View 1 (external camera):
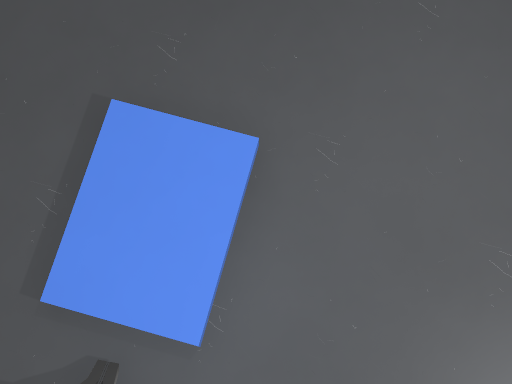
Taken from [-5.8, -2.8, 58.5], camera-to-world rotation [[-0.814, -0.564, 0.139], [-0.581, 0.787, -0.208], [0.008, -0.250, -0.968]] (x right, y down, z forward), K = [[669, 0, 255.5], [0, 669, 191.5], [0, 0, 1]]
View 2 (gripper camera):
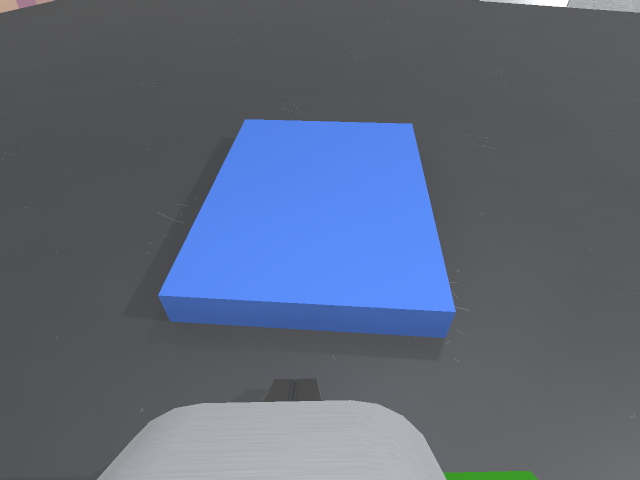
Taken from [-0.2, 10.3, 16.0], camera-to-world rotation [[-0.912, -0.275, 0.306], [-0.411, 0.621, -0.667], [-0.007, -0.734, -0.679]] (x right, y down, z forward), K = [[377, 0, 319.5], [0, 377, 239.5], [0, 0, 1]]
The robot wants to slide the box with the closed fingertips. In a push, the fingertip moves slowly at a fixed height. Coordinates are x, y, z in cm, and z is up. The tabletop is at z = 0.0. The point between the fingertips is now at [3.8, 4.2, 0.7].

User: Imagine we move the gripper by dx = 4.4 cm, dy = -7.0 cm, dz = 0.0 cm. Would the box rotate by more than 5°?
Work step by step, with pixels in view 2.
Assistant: The push goes from [295, 392] to [282, 254].
In view 2, it goes mostly up.
The center of mass is at [319, 199]. Projected to the push's height, it's at [319, 204].
The push's line passes left of the center of mass.
Pushing up, left of the center of mass, turns it clockwise.
Answer: Yes
